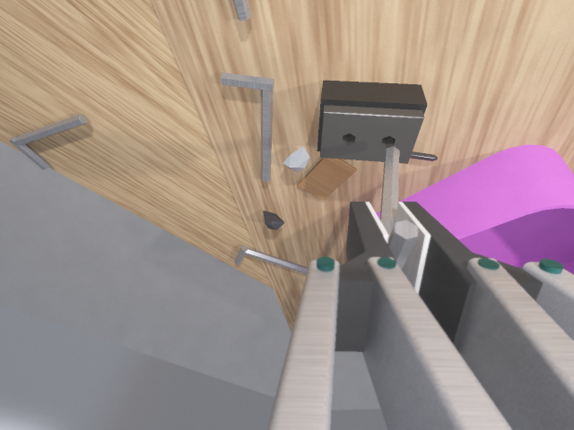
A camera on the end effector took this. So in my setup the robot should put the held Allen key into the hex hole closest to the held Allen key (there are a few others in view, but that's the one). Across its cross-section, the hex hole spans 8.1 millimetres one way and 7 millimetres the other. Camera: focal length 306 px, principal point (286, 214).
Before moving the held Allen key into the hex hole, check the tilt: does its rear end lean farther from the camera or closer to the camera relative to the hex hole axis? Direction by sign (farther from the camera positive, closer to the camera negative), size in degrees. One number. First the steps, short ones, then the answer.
If it were straight, the held Allen key would be seen about 38° from end-on
It's seen about 35° from end-on
Its rear end leans 38 - 35 = 3° closer to the camera, so its leading end points farther from the camera
Answer: -3
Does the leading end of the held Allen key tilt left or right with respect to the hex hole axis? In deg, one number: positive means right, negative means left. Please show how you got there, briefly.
Leading end at (392, 151)
50 mm back along its center line: (388, 222)
If it were straight, that would be at (402, 225)
The difference has a component of 13.3 px left
At about 2.55 px/mm, that's 13.3 / 2.55 = 5.2 mm
Its rear end leans asin(5.2 / 50) = 6° that way, so its leading end points right
Answer: 6
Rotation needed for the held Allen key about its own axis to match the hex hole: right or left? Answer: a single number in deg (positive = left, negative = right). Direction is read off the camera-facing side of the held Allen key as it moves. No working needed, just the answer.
0
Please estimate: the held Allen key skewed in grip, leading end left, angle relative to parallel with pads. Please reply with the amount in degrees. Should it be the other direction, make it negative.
-13
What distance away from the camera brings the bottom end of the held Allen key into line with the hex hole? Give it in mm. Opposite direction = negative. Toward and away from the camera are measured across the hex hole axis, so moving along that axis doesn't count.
0.9
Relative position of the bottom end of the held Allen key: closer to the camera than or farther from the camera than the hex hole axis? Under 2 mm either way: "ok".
ok
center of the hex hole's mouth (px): (388, 142)
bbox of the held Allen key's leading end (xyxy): [385, 146, 398, 156]
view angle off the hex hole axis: 36°
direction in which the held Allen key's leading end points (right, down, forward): [0.25, -0.72, 0.65]
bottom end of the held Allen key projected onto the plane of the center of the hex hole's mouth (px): (390, 140)
